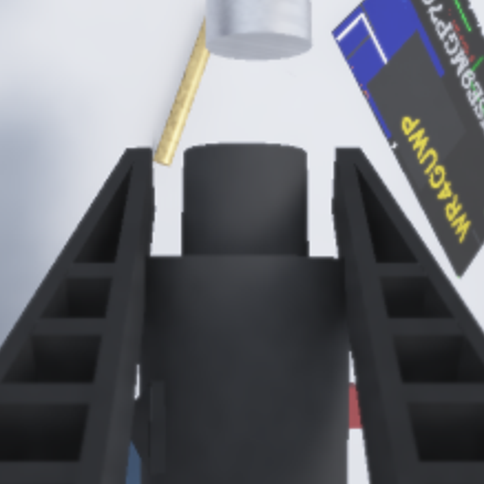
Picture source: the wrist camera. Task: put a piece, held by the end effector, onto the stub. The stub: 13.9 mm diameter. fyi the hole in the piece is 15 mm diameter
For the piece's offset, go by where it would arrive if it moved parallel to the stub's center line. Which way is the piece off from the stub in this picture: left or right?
left
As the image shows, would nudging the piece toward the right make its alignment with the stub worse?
No
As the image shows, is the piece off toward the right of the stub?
No
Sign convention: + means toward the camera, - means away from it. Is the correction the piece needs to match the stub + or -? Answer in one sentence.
The correction is +.
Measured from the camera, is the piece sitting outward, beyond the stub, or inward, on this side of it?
Outward
